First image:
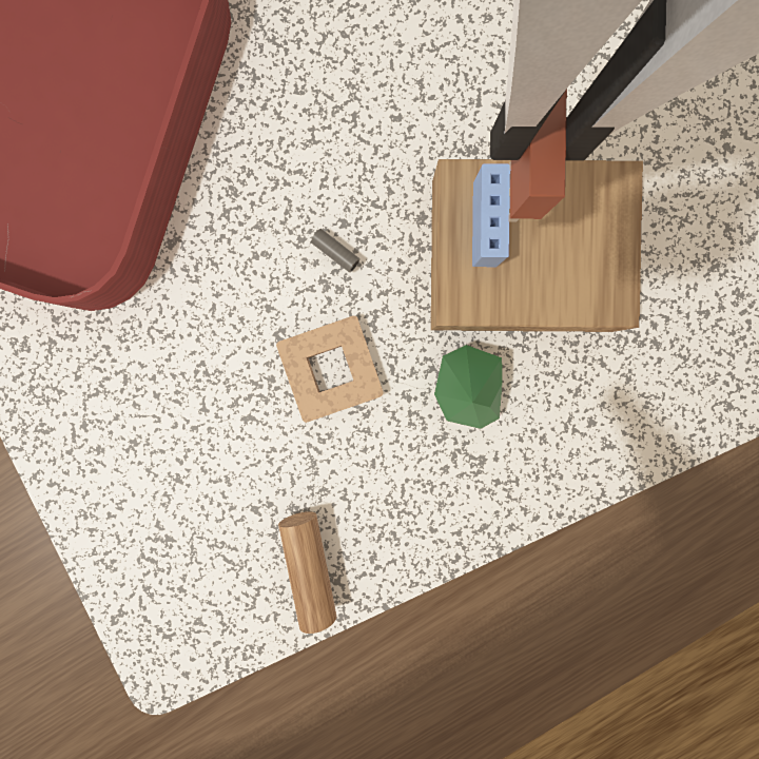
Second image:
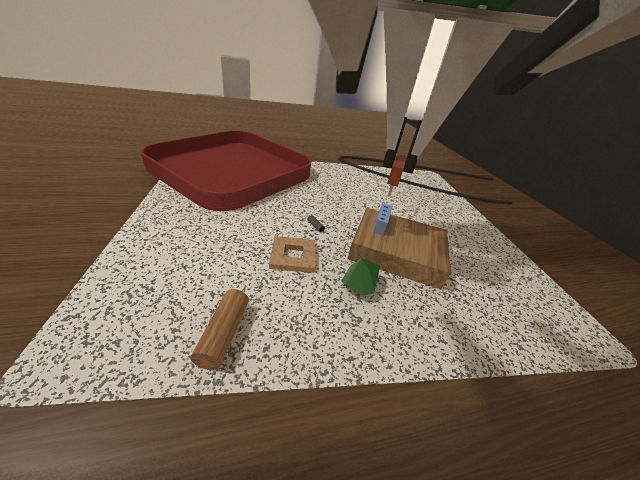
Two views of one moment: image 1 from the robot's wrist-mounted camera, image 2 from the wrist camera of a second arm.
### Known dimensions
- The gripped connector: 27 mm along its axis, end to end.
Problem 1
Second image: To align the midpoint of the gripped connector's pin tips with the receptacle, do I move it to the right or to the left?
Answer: right
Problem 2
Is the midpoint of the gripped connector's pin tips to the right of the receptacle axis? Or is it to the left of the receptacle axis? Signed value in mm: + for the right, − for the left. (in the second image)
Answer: -1.0
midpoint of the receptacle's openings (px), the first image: (495, 210)
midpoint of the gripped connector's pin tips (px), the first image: (513, 179)
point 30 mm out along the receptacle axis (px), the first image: (524, 170)
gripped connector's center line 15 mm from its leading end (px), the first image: (531, 154)
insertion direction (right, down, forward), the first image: [0.00, -0.02, 1.00]
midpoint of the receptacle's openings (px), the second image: (384, 212)
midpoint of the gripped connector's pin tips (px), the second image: (390, 189)
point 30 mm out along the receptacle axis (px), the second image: (394, 183)
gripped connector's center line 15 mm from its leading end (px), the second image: (395, 173)
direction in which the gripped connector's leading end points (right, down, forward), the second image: [-0.13, 0.79, 0.60]
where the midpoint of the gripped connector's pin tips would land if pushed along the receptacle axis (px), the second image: (383, 211)
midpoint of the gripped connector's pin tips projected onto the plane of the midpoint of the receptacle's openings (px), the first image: (492, 209)
